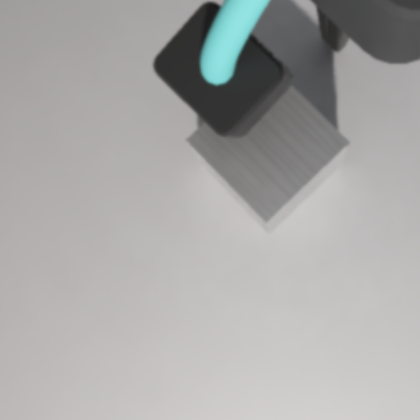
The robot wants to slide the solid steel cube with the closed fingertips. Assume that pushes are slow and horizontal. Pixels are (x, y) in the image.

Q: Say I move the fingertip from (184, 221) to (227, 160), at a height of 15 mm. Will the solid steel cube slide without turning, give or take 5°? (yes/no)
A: no
